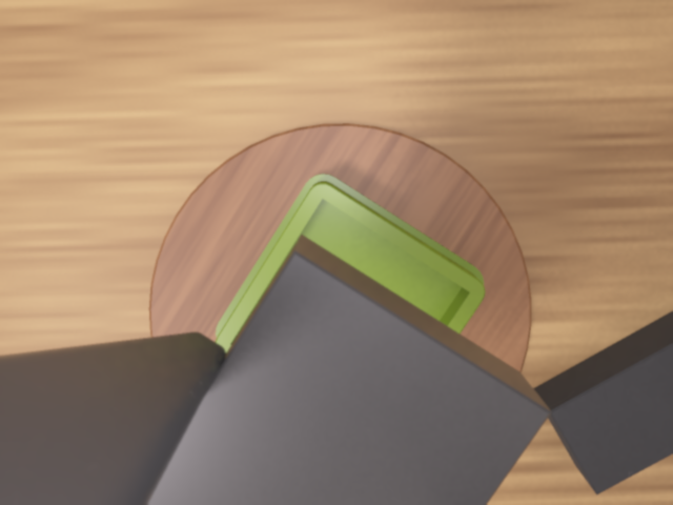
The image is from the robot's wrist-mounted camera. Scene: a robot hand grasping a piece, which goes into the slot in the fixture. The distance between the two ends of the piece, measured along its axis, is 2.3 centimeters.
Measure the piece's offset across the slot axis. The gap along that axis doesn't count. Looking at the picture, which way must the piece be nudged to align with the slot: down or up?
Down

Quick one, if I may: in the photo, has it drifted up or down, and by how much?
Up, 2 mm

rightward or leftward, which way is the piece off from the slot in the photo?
leftward

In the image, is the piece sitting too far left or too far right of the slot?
Left
